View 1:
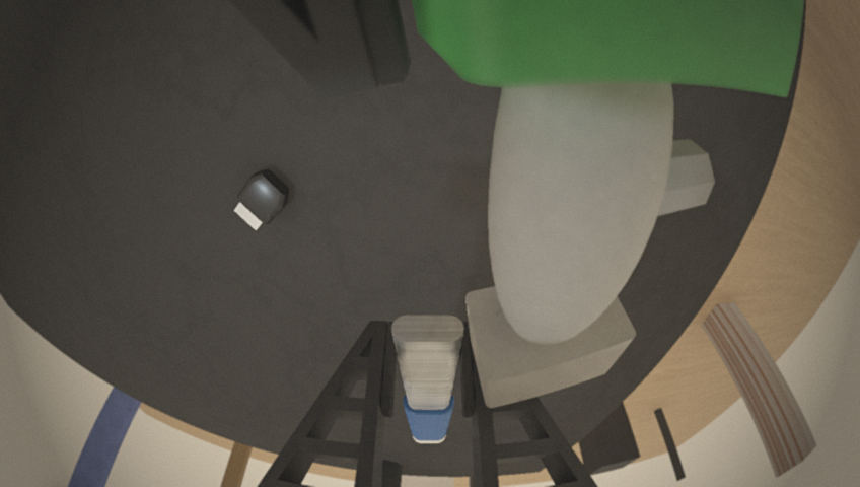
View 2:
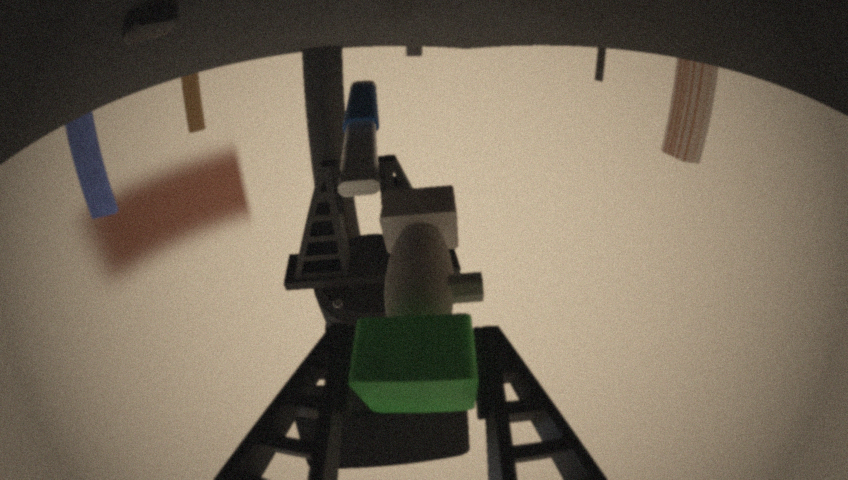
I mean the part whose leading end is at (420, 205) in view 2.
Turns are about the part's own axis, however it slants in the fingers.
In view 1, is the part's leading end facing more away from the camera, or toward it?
away

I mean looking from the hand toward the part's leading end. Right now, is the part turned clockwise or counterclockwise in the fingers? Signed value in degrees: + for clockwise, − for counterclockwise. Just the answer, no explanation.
-8

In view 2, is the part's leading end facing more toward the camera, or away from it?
away
